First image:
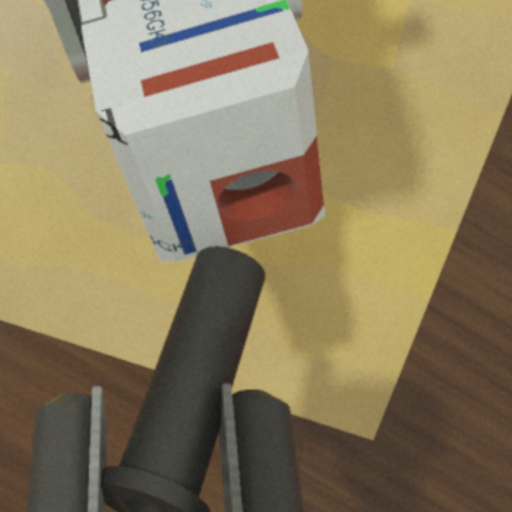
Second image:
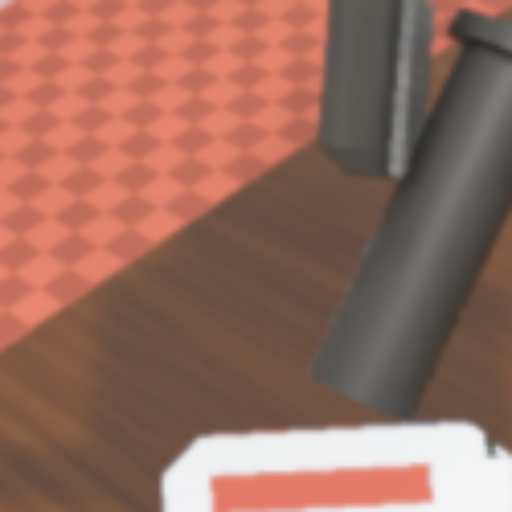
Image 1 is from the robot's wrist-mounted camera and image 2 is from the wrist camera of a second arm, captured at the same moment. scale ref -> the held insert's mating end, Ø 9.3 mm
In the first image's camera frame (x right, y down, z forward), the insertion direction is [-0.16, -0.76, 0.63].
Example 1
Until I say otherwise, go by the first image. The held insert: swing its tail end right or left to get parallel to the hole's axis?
right
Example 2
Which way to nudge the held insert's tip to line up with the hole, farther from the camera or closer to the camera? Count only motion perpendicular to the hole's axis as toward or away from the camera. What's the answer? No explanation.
closer
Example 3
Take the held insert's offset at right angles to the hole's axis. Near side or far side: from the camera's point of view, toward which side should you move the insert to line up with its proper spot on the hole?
Near side
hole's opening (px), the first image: [256, 196]
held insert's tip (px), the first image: [230, 267]
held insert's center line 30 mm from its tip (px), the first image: [153, 496]
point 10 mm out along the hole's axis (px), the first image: [278, 266]
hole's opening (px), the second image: [292, 432]
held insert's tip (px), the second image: [358, 397]
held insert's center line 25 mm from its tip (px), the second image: [492, 116]
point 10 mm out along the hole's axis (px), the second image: [285, 298]
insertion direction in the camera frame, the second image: [0.05, 0.99, -0.10]
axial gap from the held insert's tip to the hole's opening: 2.3 mm
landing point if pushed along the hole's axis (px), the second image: [360, 427]
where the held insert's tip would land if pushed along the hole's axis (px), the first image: [226, 252]
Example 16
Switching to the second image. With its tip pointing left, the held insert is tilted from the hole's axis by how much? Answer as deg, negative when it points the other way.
29
